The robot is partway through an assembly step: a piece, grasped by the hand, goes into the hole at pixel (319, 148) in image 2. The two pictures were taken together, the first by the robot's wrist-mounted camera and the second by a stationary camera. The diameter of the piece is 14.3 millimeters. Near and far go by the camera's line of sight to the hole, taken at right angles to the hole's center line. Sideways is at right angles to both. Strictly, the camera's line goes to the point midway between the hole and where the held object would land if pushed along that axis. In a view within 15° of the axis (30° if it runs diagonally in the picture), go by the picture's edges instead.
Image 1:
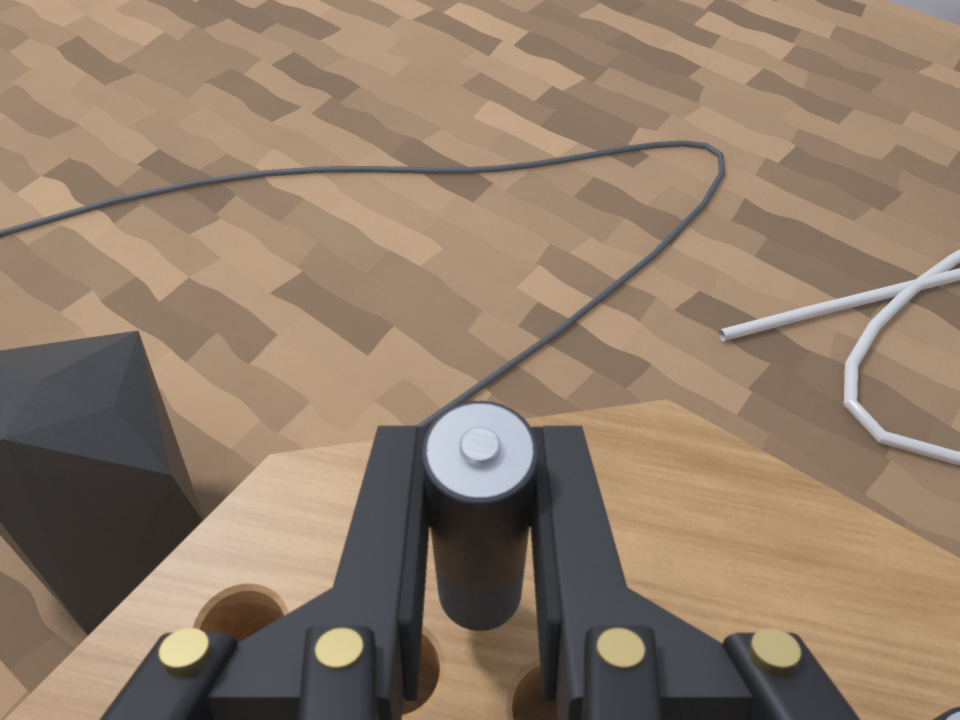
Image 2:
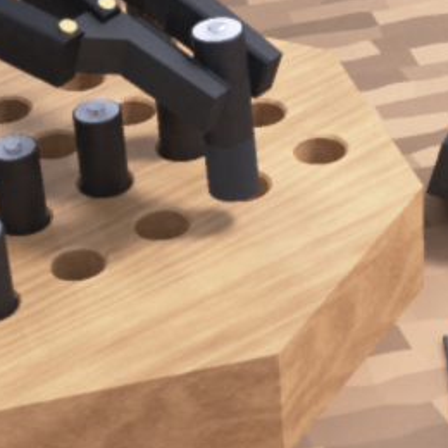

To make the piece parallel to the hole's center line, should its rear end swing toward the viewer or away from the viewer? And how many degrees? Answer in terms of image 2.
toward, 1 deg

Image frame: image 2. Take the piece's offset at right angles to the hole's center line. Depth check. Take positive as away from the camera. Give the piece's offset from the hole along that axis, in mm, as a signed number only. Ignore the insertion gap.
-34.8

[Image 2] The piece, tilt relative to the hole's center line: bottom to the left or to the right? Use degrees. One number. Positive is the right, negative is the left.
+2

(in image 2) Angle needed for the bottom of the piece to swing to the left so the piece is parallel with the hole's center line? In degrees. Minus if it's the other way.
+2
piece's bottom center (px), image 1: [480, 589]
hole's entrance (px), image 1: [240, 630]
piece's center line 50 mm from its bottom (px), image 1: [479, 448]
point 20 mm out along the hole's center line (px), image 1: [212, 587]
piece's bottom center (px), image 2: [234, 189]
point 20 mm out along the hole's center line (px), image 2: [316, 90]
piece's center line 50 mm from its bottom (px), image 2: [217, 29]
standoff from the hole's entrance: 10.4 mm
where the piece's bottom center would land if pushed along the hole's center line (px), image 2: [236, 220]
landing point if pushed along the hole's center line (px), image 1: [480, 611]
